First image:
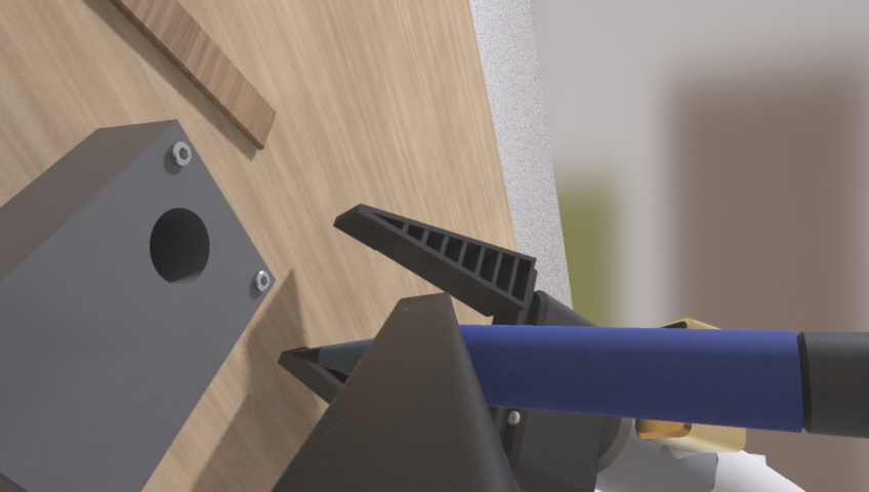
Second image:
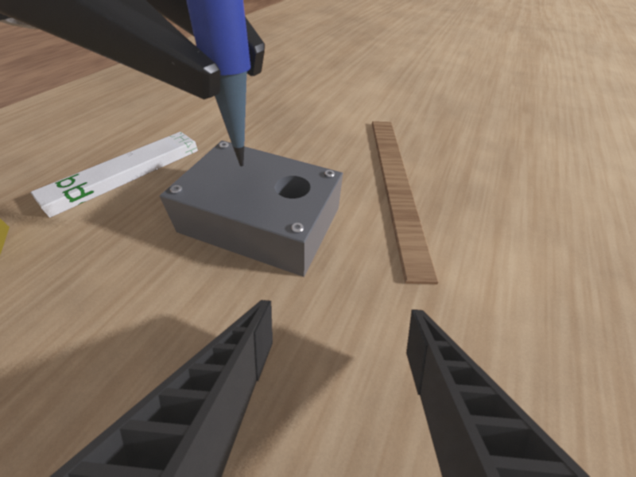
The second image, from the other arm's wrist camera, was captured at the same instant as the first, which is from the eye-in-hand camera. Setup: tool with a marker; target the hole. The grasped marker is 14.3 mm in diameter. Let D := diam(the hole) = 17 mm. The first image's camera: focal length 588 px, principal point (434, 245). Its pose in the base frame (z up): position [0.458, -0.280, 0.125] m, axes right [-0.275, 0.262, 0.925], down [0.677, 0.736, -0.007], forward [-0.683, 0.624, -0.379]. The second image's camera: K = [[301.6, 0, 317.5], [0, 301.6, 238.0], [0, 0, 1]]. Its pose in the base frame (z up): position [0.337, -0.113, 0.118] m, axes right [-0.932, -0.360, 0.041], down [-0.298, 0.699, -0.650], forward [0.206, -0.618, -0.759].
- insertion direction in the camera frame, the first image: [-0.93, 0.01, 0.38]
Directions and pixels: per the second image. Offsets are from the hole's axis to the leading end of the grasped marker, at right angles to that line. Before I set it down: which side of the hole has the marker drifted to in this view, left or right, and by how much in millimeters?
Left, 20.3 millimeters
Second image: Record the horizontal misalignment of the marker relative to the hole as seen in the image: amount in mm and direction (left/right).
20.3 mm left
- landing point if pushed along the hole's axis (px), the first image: (207, 348)
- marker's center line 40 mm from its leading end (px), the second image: (221, 40)
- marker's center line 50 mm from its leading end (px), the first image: (514, 366)
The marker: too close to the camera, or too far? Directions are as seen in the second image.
Too close
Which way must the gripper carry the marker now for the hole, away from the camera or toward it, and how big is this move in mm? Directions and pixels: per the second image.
Away from the camera, 14.2 mm.
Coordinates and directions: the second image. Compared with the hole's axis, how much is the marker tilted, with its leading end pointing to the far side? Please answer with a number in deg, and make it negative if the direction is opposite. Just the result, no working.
-5
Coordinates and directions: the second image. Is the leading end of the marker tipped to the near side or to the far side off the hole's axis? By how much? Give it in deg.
near side, 5°
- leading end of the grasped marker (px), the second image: (241, 165)
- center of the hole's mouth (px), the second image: (292, 186)
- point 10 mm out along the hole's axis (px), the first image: (217, 246)
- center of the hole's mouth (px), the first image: (181, 246)
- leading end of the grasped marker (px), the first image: (294, 354)
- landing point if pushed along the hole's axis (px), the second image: (249, 211)
